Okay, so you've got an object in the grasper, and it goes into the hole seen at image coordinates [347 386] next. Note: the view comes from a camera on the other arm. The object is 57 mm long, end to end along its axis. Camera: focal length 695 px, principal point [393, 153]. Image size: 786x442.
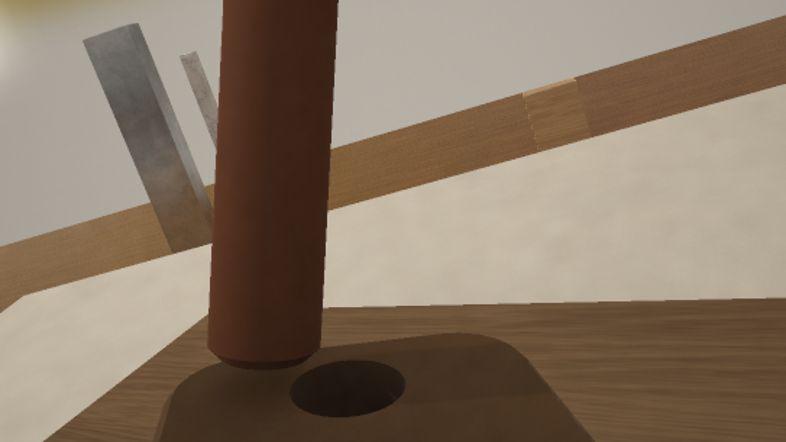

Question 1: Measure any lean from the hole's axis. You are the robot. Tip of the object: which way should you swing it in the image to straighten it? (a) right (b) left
a
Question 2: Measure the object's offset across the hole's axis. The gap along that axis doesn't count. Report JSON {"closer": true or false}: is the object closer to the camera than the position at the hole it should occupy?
{"closer": false}
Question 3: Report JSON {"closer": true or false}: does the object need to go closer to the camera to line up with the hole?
{"closer": true}
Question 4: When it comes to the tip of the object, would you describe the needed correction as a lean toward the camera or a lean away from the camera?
Away
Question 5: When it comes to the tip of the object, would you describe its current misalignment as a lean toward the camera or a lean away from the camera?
Toward
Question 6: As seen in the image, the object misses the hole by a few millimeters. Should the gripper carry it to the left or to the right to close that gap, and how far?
To the right, 8.6 mm
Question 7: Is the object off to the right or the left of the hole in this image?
The left
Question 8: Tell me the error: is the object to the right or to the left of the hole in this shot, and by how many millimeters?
To the left, 8.6 millimeters
